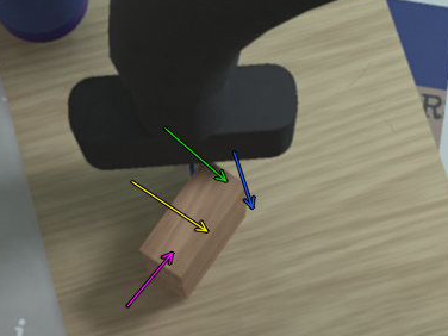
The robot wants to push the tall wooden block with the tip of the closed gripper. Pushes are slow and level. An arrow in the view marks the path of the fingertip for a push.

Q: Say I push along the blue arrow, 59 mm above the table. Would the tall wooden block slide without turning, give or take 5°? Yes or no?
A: No
